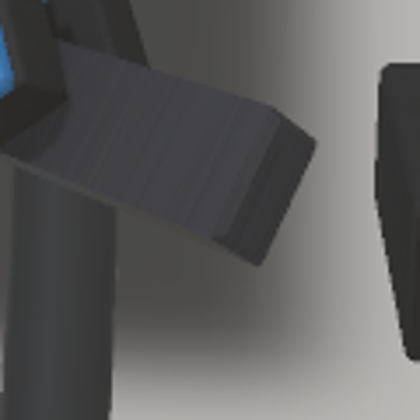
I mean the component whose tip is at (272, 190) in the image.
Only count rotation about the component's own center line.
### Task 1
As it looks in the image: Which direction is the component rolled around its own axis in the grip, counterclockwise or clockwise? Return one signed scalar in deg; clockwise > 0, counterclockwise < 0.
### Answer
8.1

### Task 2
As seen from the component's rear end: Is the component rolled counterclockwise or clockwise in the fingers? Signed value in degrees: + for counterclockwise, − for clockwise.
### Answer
8.1

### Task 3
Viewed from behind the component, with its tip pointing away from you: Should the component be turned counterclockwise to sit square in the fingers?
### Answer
No
